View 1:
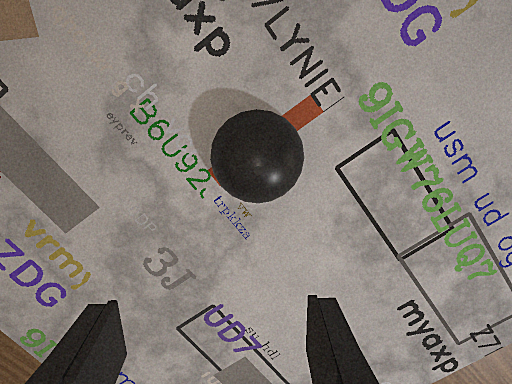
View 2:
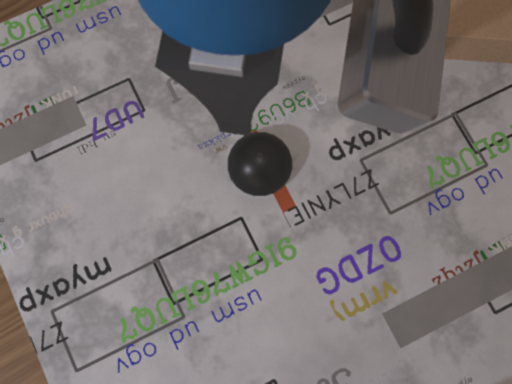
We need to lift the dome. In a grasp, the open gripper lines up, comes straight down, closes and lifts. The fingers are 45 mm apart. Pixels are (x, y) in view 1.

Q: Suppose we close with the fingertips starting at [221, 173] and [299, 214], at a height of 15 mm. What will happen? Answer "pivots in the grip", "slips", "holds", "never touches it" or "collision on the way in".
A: collision on the way in
